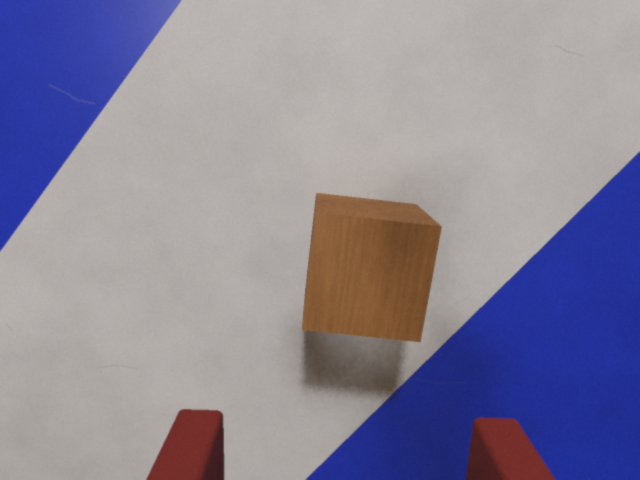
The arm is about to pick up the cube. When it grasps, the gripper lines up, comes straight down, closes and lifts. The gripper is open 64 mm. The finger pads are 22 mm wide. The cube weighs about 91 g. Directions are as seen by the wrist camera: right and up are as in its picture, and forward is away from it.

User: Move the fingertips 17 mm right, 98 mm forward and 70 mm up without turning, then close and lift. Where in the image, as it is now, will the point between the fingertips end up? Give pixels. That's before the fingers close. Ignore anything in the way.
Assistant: (370, 208)

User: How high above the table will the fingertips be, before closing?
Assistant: 26 mm

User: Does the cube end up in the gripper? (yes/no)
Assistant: yes

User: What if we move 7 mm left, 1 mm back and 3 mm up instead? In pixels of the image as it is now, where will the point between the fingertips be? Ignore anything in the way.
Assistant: (321, 437)

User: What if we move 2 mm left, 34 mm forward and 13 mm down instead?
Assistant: (336, 442)
